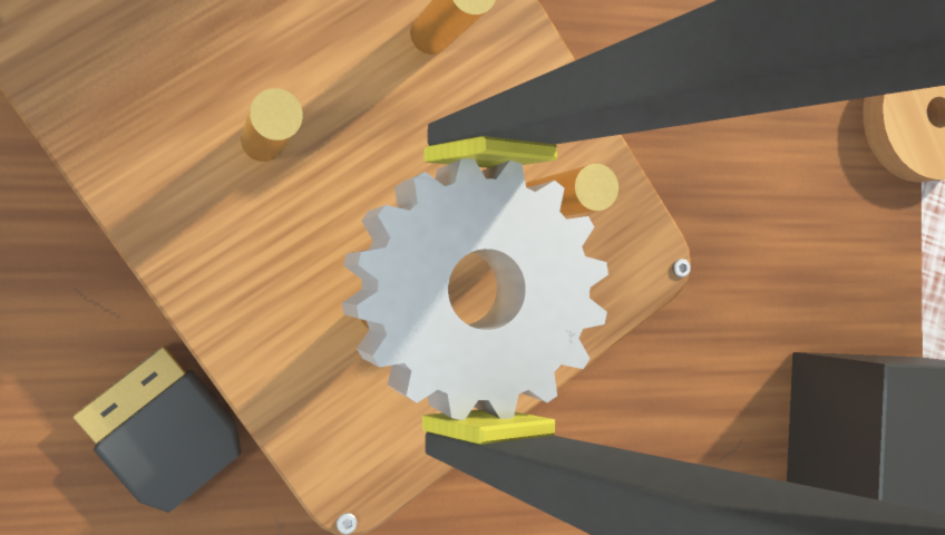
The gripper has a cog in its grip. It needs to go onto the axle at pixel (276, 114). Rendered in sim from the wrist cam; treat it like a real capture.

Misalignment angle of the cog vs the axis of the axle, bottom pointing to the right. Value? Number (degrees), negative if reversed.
0
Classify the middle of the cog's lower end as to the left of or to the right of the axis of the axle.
right
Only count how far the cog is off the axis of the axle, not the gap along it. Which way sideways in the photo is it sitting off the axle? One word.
right
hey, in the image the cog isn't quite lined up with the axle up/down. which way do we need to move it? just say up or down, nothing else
up
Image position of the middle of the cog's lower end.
(461, 287)
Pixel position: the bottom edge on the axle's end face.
(276, 140)
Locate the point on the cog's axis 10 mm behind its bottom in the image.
(478, 288)
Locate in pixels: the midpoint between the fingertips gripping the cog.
(459, 288)
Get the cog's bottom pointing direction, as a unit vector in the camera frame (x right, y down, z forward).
[-0.28, 0.01, 0.96]
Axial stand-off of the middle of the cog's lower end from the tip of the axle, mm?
Hard to tell from nearly end-on: about 11 to 30 mm. A side view would settle it.
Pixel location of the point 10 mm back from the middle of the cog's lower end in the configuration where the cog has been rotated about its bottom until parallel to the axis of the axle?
(478, 288)
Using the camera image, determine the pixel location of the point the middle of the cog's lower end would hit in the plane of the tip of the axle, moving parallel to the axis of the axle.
(431, 286)
